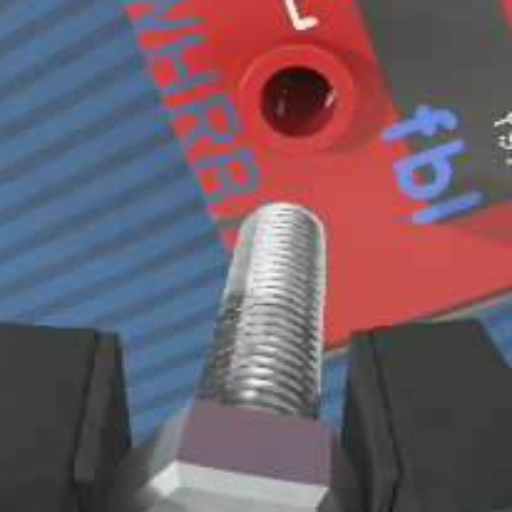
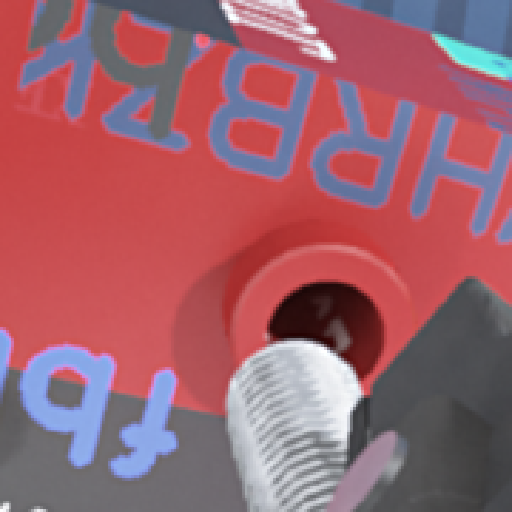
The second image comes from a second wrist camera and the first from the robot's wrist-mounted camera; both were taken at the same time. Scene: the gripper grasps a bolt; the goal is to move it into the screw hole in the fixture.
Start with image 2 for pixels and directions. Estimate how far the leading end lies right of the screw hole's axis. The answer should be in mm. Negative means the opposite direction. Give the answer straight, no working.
-4.3

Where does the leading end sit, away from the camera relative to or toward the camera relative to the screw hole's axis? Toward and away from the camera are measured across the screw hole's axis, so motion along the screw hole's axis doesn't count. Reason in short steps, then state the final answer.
Image 2: leading end at (292, 402), screw hole at (326, 338)
Image 1: leading end at (282, 239), screw hole at (297, 102)
Let g be the gap along the axis, d the offset away from image 2's camera, and s the offset to the right in image 2
s ≈ -4.3 mm
In image 2 it looks 3.3 mm out along the axis: 0.39 g + 0.92 d + 0.03 s = 3.3
In image 1 it looks 15.8 mm out along the axis: 0.29 g - 0.86 d - 0.41 s = 15.8
Solving: g = 26.3 mm, d = -7.4 mm
=> Toward

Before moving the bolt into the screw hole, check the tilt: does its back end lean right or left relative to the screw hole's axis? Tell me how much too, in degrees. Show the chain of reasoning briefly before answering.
Leading end at (292, 402)
10 mm back along its center line: (313, 461)
If it were straight, that would be at (313, 461)
The difference has a component of 0.0 px left
At about 14.81 px/mm, that's 0.0 / 14.81 = 0.0 mm
Its back end leans asin(0.0 / 10) = 0° that way
=> 0°

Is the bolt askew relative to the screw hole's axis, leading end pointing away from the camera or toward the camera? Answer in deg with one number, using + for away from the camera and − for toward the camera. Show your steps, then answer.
If it were straight, the bolt would be seen about 24° from end-on
It's seen about 24° from end-on
Its back end leans 24 - 24 = 0°
=> 0
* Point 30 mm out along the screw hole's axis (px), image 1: (285, 183)
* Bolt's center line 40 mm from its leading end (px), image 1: (246, 472)
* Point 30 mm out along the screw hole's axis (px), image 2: (389, 487)
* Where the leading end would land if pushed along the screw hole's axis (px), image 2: (250, 279)
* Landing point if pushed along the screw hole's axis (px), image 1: (294, 158)
